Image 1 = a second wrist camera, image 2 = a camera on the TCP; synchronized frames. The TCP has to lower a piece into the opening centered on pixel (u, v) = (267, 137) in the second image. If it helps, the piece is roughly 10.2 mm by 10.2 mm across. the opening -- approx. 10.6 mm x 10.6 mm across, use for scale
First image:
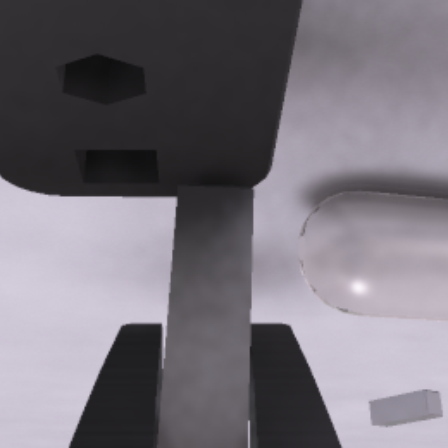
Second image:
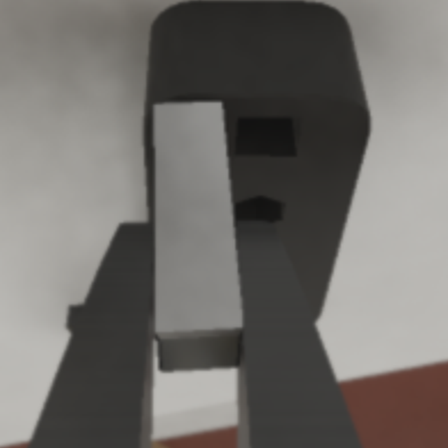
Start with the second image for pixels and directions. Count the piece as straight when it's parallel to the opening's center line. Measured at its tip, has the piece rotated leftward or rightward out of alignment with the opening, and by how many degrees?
Leftward, 3.0°

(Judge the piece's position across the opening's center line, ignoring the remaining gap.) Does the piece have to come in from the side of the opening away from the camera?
No

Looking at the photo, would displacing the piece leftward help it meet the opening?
No

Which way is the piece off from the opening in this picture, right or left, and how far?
Left, 12.8 mm

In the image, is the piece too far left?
Yes
